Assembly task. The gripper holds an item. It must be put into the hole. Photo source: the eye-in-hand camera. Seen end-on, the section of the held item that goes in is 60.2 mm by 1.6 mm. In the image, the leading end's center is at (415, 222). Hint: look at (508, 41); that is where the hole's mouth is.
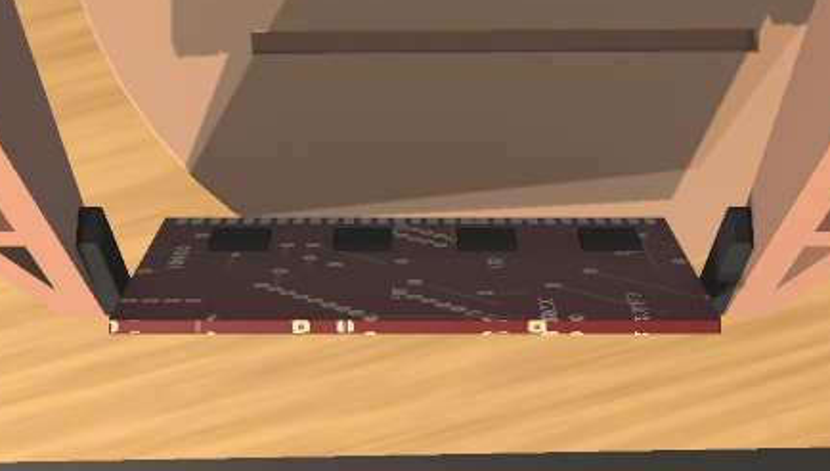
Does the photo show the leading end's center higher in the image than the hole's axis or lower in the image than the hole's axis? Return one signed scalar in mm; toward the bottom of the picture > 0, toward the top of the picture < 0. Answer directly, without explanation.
21.6
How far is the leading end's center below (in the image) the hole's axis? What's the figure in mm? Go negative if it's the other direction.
21.6
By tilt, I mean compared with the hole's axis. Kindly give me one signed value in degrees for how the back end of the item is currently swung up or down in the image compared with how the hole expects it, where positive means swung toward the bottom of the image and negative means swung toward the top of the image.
+5°
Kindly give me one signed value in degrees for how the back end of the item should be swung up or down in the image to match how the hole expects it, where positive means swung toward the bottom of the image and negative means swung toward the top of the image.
-5°
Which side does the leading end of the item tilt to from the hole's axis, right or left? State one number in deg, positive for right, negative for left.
3
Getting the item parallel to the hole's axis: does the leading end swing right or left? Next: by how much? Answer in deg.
left, 3 degrees
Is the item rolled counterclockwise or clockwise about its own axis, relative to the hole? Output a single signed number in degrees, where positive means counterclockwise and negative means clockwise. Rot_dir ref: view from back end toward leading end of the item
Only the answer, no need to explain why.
0
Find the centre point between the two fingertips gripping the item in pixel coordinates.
(414, 297)
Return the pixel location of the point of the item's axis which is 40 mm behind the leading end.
(415, 315)
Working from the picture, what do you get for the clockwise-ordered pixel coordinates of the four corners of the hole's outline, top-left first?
(254, 32), (758, 29), (757, 50), (254, 53)
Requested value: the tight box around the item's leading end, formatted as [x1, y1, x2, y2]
[174, 216, 655, 229]
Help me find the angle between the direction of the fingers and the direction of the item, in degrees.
36 degrees
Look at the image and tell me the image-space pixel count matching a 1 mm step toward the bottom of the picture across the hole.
8.4
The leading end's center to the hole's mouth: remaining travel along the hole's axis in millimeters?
Hard to tell when looking along the axis: about 0 to 6 mm. A side view would settle it.
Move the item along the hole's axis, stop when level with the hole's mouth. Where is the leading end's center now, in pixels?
(414, 220)
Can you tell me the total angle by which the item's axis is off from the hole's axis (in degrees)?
6 degrees
